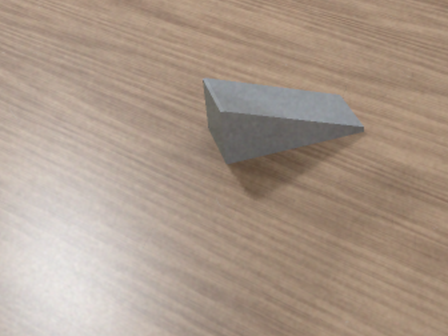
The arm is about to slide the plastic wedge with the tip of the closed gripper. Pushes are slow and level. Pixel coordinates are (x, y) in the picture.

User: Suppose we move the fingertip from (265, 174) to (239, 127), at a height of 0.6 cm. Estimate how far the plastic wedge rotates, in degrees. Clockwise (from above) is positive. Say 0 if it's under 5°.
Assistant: 30

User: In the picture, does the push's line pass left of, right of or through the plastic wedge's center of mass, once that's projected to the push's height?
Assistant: Left of it

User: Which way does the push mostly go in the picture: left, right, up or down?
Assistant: up
